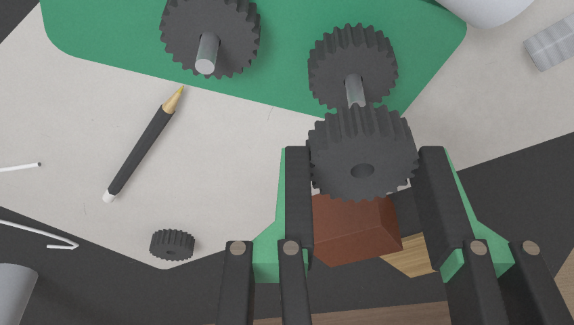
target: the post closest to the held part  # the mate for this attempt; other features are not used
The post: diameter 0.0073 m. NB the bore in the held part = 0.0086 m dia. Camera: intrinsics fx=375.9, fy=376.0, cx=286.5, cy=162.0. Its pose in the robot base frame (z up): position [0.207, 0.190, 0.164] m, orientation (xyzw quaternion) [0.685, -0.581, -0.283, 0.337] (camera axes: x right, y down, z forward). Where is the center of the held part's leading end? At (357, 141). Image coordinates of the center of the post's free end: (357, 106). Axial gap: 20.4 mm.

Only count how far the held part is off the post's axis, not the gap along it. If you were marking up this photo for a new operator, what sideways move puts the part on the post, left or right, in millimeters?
Right, 2.3 mm
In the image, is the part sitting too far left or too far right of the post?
Left
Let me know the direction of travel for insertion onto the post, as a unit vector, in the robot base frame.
[0.00, 0.00, -1.00]
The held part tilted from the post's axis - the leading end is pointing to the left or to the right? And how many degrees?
left, 1 degree
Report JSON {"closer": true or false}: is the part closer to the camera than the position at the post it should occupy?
{"closer": true}
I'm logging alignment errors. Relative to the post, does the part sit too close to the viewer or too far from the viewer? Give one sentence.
It sits too close to the viewer.
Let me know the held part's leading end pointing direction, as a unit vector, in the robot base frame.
[-0.05, 0.00, -1.00]
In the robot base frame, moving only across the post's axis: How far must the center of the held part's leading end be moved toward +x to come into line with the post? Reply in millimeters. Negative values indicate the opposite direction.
-0.5
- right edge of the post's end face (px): (366, 105)
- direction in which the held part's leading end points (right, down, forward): [-0.01, -0.76, 0.65]
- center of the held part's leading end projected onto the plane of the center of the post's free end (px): (351, 105)
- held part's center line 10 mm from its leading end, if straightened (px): (360, 162)
